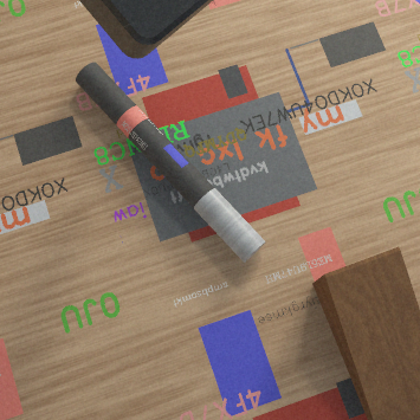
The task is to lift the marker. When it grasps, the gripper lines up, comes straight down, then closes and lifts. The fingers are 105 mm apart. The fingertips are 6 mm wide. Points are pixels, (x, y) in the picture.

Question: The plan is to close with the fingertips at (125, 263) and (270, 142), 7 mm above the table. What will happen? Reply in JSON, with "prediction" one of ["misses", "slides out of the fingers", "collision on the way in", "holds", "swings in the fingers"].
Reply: {"prediction": "holds"}
